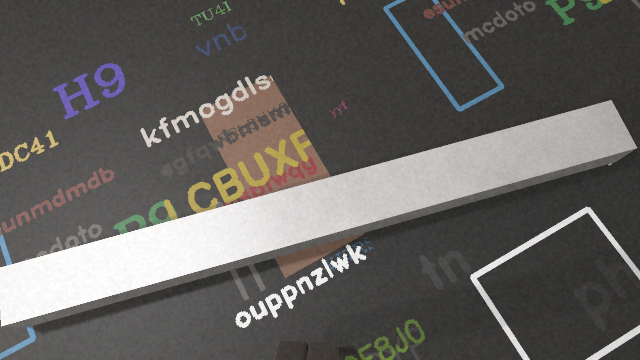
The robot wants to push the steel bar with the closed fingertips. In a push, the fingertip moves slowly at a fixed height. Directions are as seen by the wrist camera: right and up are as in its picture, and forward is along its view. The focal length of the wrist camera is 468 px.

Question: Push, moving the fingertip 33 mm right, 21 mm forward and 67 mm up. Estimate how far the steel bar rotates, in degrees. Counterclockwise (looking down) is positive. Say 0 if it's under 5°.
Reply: 12

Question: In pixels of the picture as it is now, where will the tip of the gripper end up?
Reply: [402, 146]

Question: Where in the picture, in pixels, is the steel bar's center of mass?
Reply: [322, 212]

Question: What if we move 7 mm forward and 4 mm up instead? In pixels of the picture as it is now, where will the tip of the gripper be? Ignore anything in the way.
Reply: [308, 336]

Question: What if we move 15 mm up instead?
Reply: [308, 308]

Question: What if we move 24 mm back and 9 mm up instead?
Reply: [305, 356]

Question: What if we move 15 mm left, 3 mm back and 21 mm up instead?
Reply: [260, 290]

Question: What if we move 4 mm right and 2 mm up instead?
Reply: [322, 349]
